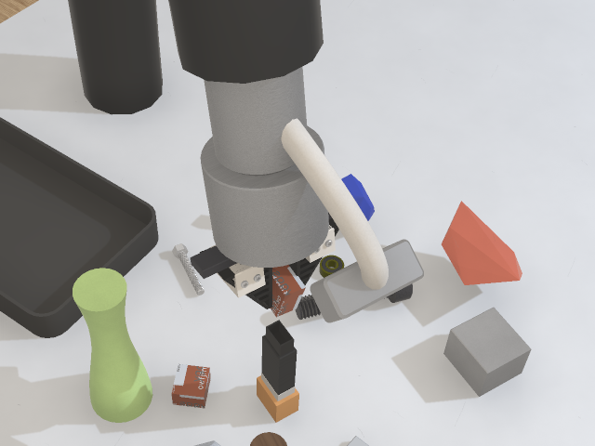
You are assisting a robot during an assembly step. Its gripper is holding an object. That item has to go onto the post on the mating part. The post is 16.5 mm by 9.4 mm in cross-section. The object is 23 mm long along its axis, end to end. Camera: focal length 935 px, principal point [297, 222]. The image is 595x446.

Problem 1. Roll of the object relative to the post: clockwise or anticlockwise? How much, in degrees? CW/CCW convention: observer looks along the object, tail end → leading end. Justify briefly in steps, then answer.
Across its leading end, its midline runs from [267, 285] to [286, 313]
Matched to the post, that would run from [267, 285] to [286, 313]
So it's rolled about 0°
So: 0°
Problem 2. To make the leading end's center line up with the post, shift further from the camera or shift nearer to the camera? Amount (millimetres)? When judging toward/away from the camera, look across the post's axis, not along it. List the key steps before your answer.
Leading end at [276, 299], post at [279, 333]
Gap along the axis ≈ 23.0 mm
Pushed straight on, it lands at [276, 321]
Its miss has a component of 11.1 px further from the camera
Scale that way ≈ 1.4 px/mm
Offset = 11.1 / 1.4 = 7.9 mm
So: nearer, 7.9 mm
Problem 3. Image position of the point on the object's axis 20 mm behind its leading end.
[284, 279]
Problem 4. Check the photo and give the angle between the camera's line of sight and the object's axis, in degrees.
36°
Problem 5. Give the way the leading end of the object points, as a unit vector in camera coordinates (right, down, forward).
[-0.24, 0.61, 0.76]
